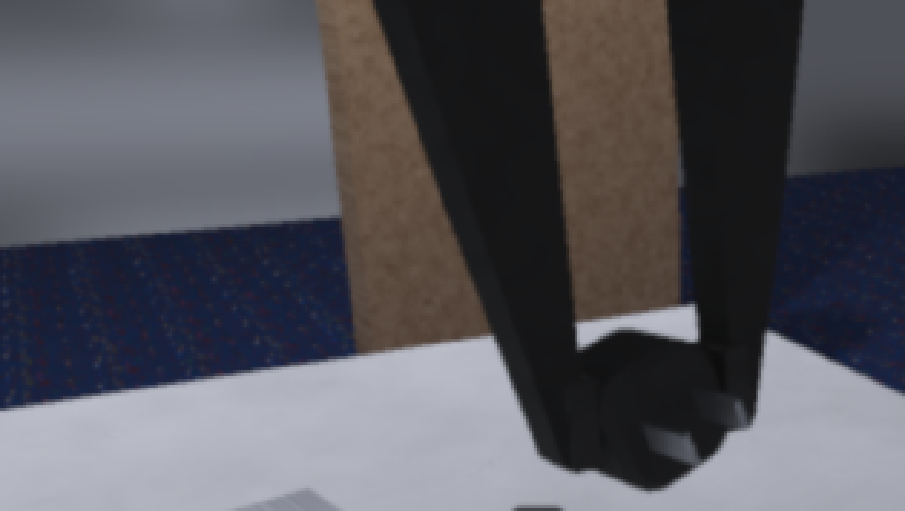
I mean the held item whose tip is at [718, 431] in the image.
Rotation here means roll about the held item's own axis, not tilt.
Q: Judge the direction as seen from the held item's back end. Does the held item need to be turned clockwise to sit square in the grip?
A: No
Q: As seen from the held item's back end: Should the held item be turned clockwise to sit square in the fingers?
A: No
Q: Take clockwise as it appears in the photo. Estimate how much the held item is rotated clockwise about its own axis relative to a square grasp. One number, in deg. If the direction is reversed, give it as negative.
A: -18
